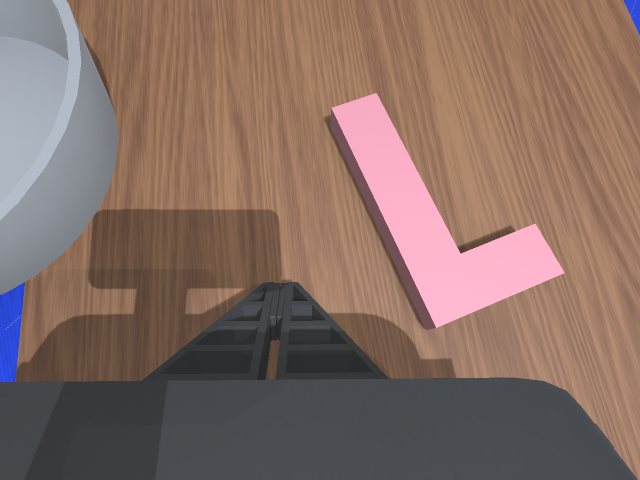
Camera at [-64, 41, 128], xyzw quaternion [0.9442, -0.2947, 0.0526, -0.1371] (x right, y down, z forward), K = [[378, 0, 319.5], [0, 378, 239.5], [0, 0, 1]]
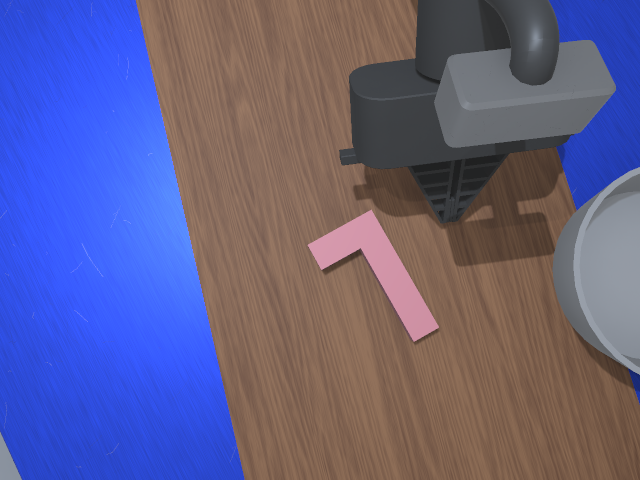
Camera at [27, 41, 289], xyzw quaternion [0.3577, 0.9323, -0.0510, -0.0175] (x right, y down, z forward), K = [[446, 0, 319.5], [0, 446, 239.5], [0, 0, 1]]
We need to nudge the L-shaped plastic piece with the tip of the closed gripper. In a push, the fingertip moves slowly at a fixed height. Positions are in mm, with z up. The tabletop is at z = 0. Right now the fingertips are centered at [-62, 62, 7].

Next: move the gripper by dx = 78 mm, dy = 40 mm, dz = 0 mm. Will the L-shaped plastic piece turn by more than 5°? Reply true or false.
true

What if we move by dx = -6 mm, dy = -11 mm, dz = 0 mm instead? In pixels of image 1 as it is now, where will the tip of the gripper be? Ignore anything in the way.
[284, 334]

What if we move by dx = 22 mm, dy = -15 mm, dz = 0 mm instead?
[363, 294]

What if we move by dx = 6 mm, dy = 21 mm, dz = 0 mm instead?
[262, 232]
